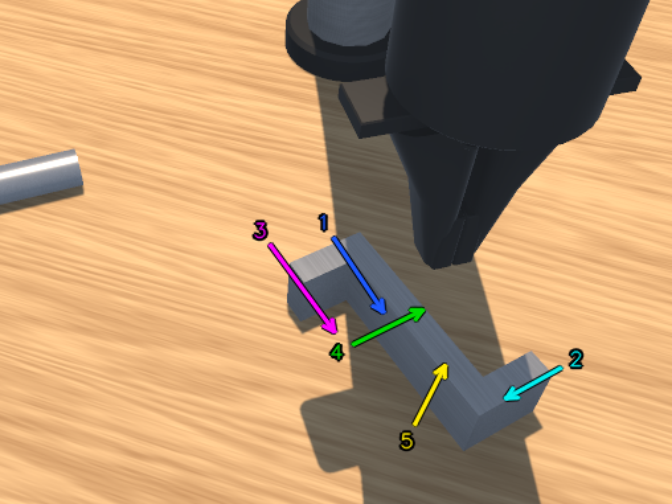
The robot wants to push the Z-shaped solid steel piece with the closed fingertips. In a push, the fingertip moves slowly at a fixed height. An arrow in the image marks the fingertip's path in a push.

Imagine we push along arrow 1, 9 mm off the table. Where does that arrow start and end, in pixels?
From (334, 238) to (383, 311)

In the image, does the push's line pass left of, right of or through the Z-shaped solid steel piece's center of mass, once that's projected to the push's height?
Through it

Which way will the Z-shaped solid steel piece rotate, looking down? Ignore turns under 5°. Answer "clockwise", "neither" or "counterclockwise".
neither
